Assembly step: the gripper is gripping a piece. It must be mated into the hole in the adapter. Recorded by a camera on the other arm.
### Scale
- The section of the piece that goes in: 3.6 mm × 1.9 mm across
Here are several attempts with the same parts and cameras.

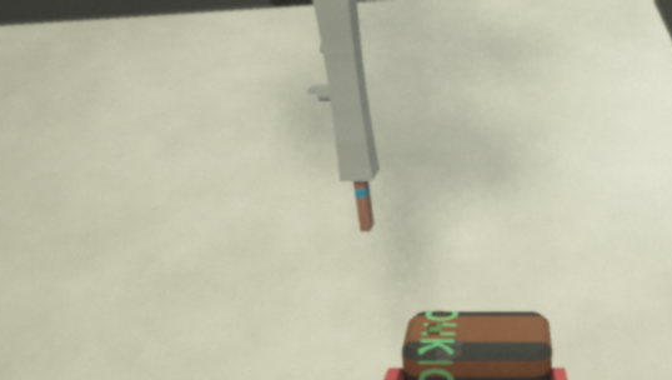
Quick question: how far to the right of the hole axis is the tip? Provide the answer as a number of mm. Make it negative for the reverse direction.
-10.6
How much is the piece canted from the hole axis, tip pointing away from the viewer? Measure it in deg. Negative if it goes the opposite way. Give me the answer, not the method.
0
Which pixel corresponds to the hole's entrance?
(434, 328)
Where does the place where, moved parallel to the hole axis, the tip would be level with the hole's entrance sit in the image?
(375, 303)

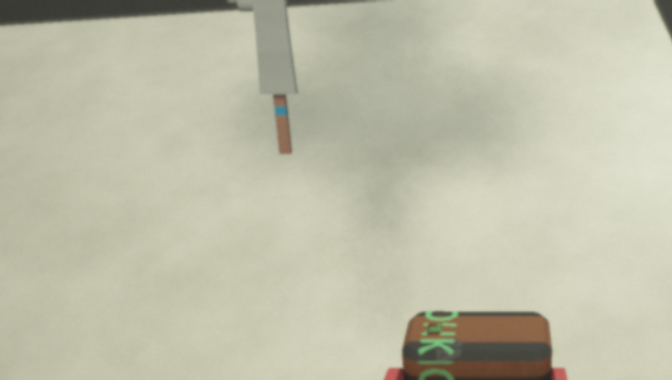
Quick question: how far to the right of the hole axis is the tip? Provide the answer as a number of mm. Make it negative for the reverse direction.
-22.6
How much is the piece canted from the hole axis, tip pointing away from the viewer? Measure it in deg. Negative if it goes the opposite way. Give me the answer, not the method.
-10
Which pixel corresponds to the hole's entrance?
(434, 328)
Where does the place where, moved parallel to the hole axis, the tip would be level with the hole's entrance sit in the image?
(308, 299)

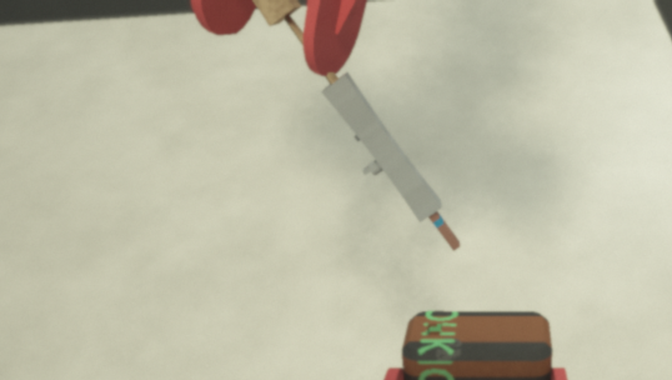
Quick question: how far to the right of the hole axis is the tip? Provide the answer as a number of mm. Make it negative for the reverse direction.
5.2
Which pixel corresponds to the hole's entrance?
(434, 328)
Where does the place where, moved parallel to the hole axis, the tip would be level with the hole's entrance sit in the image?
(457, 253)
